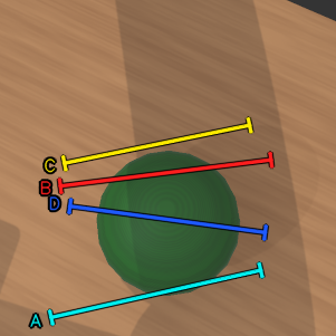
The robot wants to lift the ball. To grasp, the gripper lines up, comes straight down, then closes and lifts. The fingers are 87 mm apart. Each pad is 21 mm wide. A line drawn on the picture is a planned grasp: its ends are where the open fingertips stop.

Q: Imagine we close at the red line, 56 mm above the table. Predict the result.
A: It slips out of the fingers as they lift.
